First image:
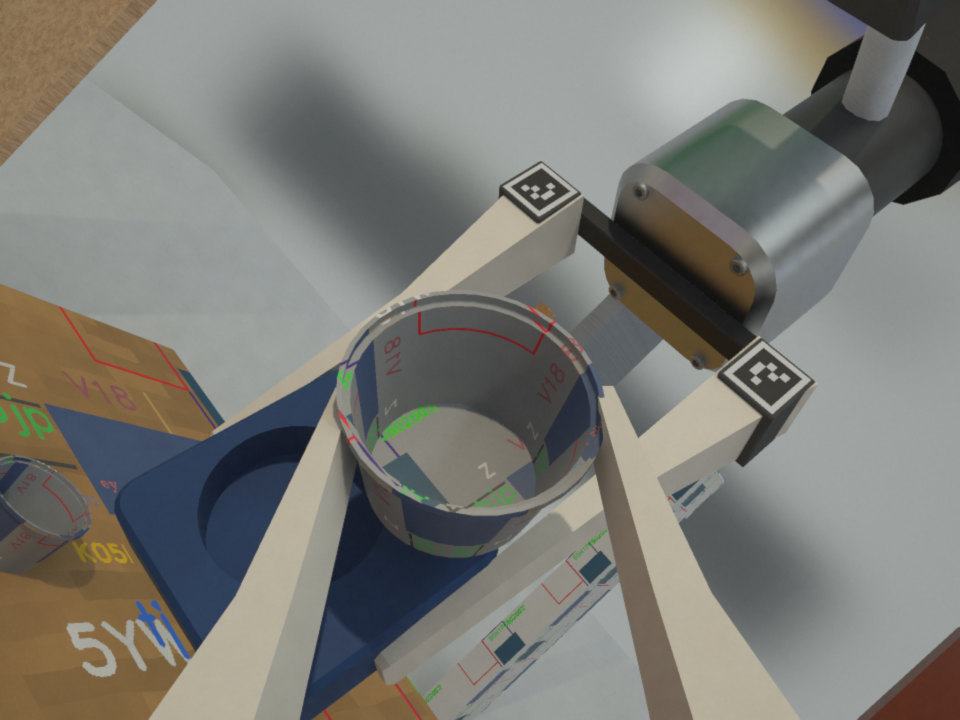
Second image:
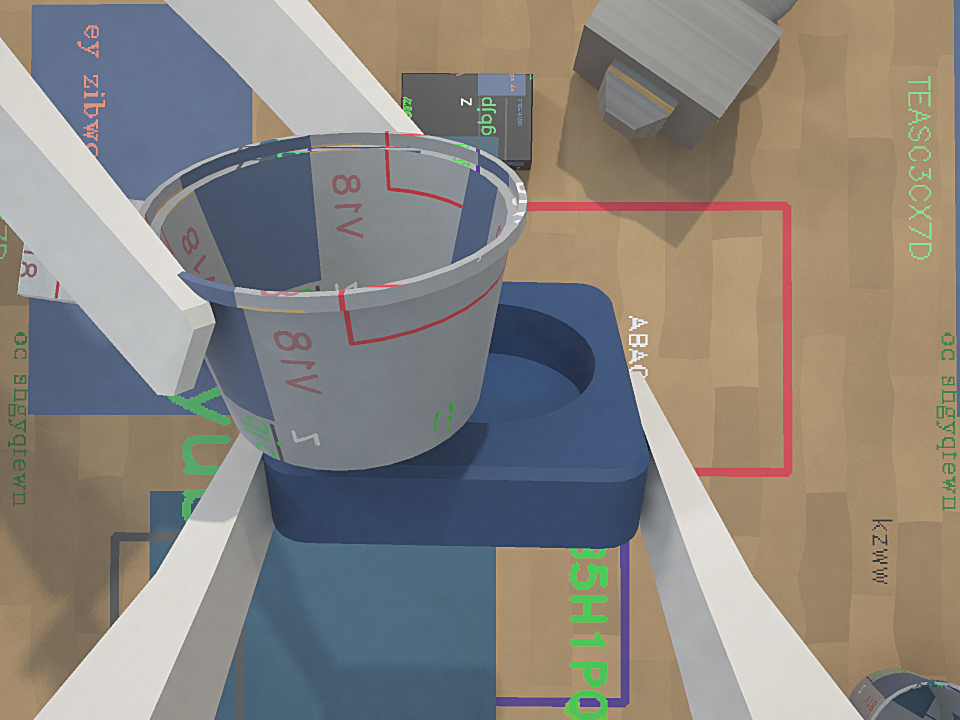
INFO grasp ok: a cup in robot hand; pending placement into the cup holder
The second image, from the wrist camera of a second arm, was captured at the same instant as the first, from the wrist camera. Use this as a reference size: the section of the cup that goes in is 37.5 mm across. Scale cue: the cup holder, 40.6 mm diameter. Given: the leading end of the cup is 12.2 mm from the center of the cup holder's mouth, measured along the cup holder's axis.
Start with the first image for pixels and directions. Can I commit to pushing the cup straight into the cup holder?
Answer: Not yet. Swing the cup's rear end 3° to the left, pivoting on its leading end. Move the cup 34 mm to the left. Then guide it straight in.
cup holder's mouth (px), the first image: (293, 503)
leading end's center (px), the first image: (452, 474)
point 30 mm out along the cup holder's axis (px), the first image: (283, 429)
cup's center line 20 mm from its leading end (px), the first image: (465, 423)
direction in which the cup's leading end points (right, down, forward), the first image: [-0.15, 0.61, 0.78]
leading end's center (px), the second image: (358, 386)
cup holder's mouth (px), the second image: (486, 356)
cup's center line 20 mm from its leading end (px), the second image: (344, 270)
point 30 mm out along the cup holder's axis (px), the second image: (490, 207)
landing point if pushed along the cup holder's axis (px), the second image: (362, 448)
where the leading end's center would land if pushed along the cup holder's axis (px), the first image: (448, 502)
